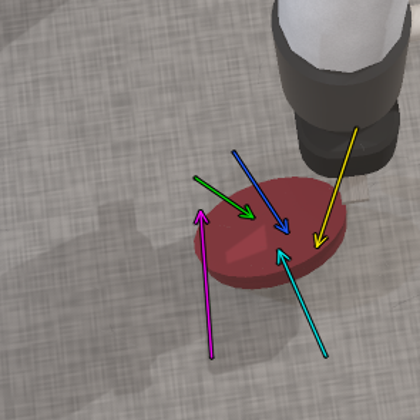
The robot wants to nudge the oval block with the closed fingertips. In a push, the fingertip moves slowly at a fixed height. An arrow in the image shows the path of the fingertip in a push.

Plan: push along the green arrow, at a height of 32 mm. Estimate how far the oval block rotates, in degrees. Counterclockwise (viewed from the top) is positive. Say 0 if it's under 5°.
0
